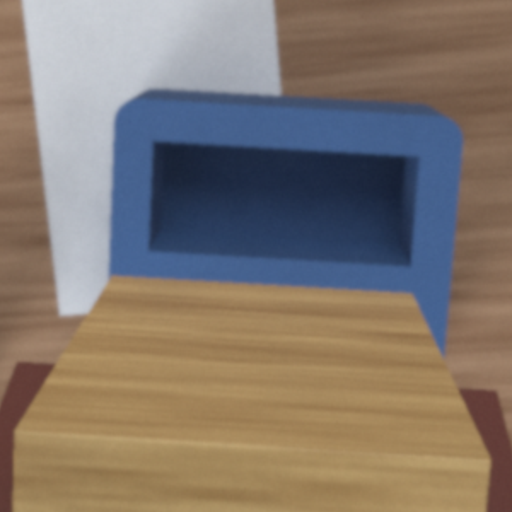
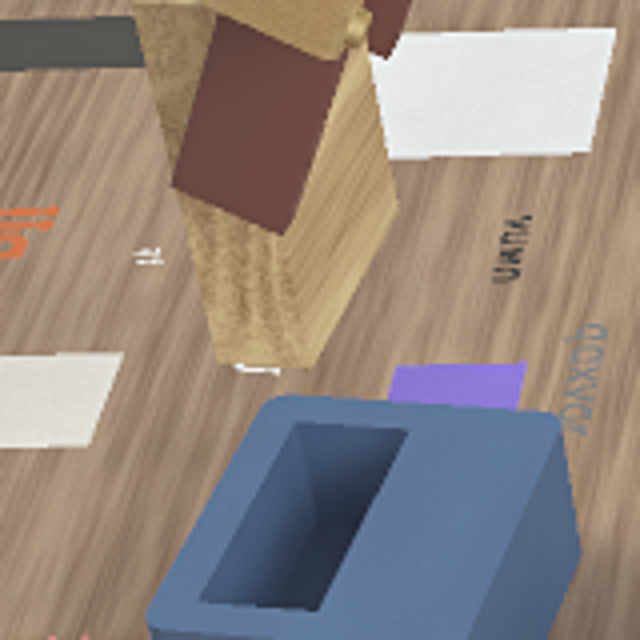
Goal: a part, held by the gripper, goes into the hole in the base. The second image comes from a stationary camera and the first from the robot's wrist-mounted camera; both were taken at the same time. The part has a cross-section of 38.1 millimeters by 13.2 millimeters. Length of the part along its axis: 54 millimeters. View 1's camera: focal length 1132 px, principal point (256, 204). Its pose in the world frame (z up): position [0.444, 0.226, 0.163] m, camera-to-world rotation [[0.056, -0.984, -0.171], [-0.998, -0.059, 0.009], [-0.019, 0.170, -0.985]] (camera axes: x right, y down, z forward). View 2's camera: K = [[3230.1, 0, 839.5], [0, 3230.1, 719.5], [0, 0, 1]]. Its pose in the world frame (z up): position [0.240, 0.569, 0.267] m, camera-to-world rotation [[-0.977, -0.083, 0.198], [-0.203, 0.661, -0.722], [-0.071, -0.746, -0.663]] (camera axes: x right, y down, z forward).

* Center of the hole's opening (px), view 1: (282, 204)
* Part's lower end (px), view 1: (258, 334)
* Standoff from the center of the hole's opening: 42 mm
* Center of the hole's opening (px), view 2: (306, 513)
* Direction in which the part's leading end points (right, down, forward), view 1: [0.02, -0.17, 0.99]
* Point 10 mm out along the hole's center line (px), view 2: (294, 458)
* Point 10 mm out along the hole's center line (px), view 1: (283, 215)
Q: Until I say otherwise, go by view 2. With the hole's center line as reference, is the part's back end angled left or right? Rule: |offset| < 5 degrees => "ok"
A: ok
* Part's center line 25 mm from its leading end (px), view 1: (254, 401)
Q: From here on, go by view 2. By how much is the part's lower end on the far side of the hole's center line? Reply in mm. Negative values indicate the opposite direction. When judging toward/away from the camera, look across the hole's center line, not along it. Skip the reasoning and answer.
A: -7
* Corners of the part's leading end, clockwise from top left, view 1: (111, 275), (412, 293), (403, 392), (108, 375)
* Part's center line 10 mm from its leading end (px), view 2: (298, 224)
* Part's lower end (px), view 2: (311, 286)
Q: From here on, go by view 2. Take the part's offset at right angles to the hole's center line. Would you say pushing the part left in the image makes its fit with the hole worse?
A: No
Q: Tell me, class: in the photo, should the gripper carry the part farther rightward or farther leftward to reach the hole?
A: It should carry it farther leftward.
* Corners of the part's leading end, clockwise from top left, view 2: (310, 207), (399, 212), (312, 370), (218, 364)
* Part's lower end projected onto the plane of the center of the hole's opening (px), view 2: (363, 529)
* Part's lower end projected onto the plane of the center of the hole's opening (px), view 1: (263, 261)
